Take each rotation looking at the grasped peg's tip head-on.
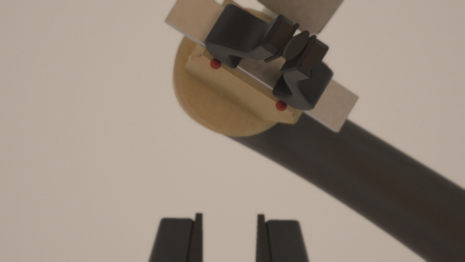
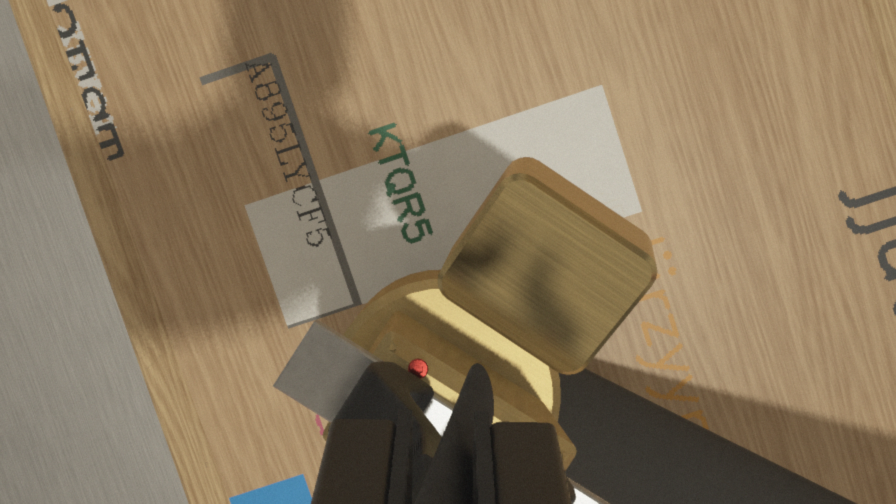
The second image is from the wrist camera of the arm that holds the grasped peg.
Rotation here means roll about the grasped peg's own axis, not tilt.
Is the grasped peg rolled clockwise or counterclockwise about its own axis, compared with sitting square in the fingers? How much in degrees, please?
4 degrees clockwise
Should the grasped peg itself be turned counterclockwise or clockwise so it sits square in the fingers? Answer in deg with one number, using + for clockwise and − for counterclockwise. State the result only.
-4
